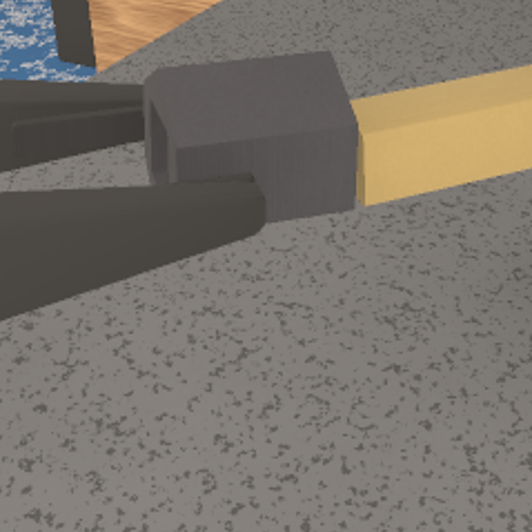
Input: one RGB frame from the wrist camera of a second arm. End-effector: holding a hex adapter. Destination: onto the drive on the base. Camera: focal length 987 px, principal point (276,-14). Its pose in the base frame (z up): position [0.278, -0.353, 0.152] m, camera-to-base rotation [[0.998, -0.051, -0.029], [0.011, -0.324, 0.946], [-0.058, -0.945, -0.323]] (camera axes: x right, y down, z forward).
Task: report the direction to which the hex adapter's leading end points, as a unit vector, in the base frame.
[0.95, 0.32, -0.08]
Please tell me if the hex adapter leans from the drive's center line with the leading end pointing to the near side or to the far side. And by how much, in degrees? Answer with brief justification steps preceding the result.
Leading end at (328,132)
20 mm back along its center line: (203,149)
If it were straight, that would be at (203,158)
The difference has a component of 0.9 px to the near side
At about 1.19 px/mm, that's 0.9 / 1.19 = 0.8 mm
Its back end leans asin(0.8 / 20) = 2° that way, so its leading end points to the far side
Final answer: 2° to the far side
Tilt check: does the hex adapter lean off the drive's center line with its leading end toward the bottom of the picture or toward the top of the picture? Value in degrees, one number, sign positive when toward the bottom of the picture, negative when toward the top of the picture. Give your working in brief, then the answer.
Leading end at (328,132)
20 mm back along its center line: (203,149)
If it were straight, that would be at (203,158)
The difference has a component of 8.9 px toward the top of the picture
At about 6.75 px/mm, that's 8.9 / 6.75 = 1.3 mm
Its back end leans asin(1.3 / 20) = 4° that way, so its leading end points toward the bottom of the picture
Final answer: 4
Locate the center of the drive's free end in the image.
(348,154)
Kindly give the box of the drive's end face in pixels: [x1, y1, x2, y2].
[332, 101, 365, 208]
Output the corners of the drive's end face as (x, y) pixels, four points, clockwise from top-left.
(332,101), (363,135), (365,208), (335,171)
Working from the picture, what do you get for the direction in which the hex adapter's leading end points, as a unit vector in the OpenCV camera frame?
[0.95, -0.08, 0.30]
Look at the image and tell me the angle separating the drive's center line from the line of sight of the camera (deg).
72
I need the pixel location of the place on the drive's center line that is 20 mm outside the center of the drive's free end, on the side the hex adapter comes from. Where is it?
(227,180)
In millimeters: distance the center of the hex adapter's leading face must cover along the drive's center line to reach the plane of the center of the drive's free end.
3.4 mm
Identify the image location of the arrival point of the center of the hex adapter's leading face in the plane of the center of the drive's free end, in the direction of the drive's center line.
(348,128)
